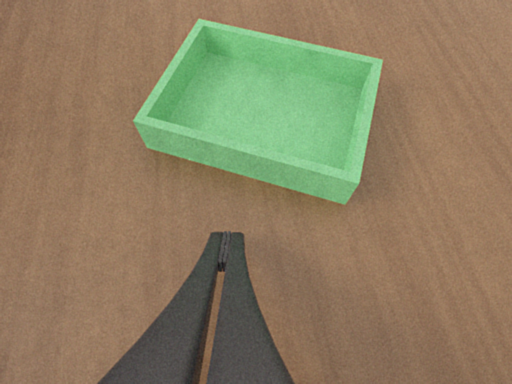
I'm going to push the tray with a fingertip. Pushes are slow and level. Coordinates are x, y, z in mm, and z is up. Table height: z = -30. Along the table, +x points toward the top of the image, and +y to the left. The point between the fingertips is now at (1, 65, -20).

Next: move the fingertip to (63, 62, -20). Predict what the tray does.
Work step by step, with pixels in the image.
The push goes from (227, 235) to (238, 107).
In the image, it goes mostly up.
The center of mass is at (265, 108). Projected to the push's height, it's at (265, 102).
The push's line passes left of the center of mass.
Pushing up, left of the center of mass, turns it clockwise.
Answer: It slides, and turns clockwise by about 10° (seen from above).

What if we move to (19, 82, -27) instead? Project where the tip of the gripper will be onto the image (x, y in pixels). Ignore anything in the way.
(190, 199)
